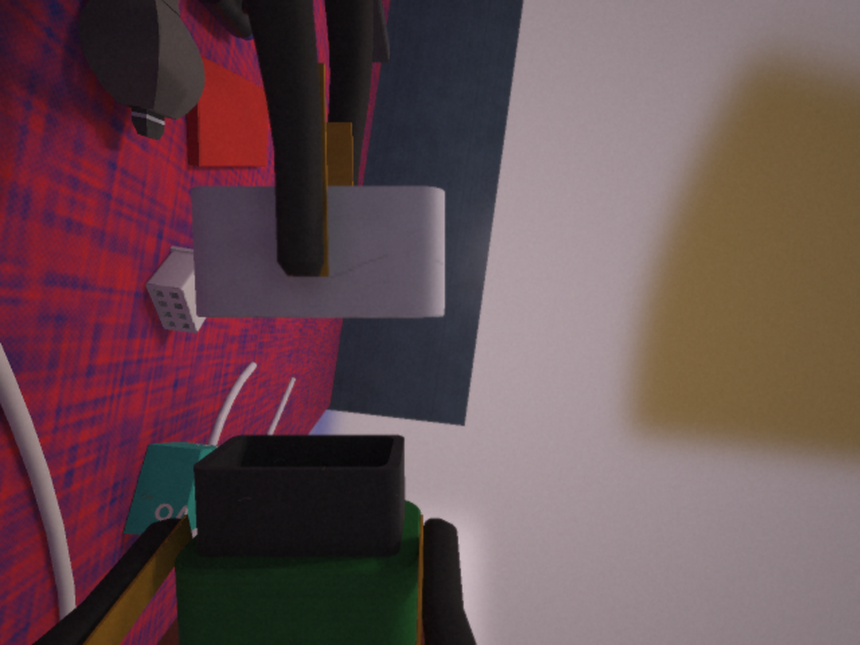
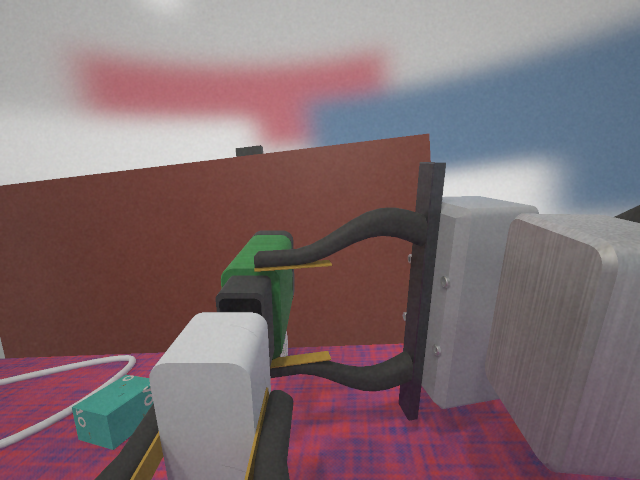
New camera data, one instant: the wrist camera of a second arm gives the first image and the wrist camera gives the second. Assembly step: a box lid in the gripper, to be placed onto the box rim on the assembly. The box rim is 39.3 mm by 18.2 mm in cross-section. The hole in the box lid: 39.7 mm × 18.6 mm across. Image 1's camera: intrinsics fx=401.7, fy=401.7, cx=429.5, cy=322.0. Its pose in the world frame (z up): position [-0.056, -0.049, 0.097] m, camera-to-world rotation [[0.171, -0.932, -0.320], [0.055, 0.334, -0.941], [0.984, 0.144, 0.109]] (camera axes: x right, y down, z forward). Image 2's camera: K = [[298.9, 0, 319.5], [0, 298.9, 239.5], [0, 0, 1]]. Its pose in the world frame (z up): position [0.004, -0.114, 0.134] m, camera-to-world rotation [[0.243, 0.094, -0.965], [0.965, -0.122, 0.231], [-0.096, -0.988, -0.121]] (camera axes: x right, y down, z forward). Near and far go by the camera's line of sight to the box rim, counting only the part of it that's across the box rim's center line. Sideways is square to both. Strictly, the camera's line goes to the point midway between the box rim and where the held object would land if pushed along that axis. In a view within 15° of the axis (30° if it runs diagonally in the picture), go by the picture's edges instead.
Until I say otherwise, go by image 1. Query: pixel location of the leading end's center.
(331, 313)
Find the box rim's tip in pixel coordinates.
(308, 450)
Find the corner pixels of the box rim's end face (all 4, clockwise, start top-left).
(187, 469), (234, 434), (405, 434), (399, 469)
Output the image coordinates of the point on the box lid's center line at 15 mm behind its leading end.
(329, 233)
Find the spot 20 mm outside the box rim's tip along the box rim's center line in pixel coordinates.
(305, 354)
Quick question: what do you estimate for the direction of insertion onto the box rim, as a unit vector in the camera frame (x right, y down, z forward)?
[0.00, 1.00, 0.08]
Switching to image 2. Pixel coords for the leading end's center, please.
(234, 376)
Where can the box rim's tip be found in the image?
(242, 338)
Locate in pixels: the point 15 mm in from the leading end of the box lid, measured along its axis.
(217, 420)
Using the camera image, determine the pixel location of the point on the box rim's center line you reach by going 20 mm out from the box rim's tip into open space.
(227, 374)
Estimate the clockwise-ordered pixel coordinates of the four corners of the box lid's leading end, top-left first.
(189, 311), (267, 312), (273, 433), (205, 433)
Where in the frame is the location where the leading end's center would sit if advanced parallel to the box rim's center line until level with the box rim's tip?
(254, 323)
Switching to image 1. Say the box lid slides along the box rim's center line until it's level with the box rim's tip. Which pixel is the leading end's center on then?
(334, 460)
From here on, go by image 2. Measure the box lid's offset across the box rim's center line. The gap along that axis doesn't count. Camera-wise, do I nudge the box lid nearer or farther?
farther
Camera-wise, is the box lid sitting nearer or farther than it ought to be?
nearer
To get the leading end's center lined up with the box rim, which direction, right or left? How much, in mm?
left, 2.1 mm
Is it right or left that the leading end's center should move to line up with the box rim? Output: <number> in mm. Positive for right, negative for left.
-2.1
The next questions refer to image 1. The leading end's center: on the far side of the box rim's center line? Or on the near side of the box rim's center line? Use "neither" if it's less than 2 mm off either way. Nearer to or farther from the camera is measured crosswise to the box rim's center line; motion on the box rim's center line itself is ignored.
near side
